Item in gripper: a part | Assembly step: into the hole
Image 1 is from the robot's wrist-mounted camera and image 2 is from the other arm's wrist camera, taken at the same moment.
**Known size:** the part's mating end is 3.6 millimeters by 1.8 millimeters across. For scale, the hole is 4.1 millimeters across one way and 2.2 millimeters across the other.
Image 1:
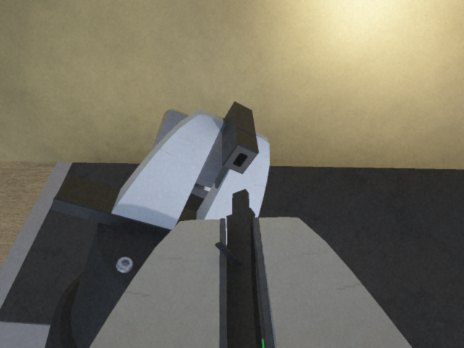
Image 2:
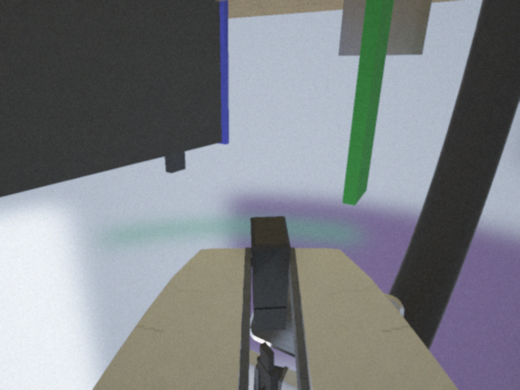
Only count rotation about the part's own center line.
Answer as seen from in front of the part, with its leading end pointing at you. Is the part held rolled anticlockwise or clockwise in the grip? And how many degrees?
28 degrees clockwise
